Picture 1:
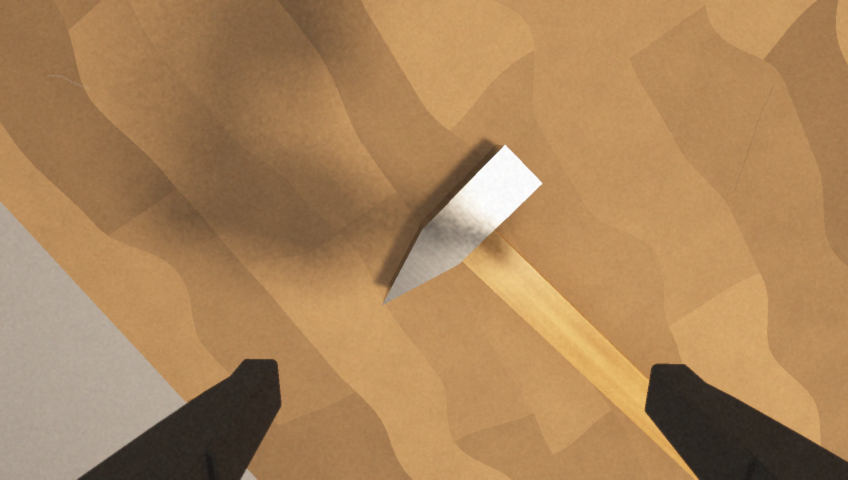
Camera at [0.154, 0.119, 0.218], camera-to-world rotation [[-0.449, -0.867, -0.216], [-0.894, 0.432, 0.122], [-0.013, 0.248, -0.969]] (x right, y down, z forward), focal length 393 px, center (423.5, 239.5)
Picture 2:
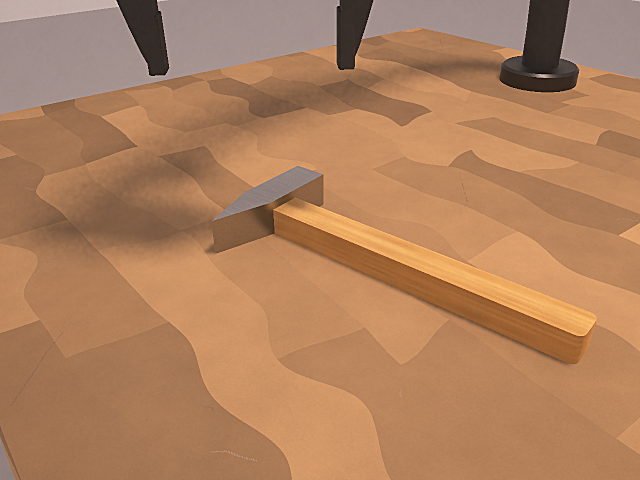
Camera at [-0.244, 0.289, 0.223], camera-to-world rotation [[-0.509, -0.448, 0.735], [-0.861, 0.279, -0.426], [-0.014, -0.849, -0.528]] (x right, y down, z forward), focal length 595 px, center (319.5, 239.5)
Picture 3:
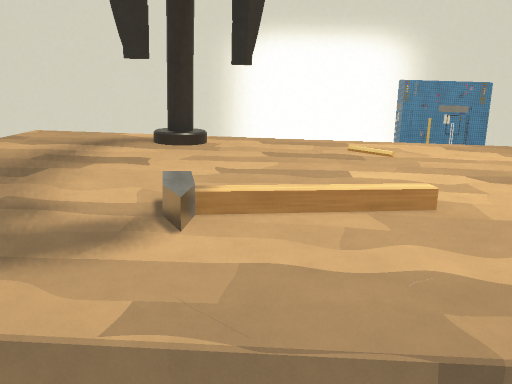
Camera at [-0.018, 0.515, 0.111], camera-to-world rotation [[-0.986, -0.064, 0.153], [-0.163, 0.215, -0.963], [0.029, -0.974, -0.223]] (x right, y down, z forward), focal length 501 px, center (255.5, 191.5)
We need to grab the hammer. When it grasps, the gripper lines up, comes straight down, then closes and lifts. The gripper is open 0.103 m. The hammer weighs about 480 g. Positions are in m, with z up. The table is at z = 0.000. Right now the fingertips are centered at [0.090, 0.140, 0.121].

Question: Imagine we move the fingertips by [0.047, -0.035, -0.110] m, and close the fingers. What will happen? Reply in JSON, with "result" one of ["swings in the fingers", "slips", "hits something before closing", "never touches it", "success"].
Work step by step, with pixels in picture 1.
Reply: Open fingertips: [368, 157] and [568, 158]
Their height above the table: 0.011 m
Way in: clear.
The fingers overlap it by 0.015 m from their tips.
They meet a corner or a slope.
That's too steep for friction to hold.
Answer: {"result": "slips"}
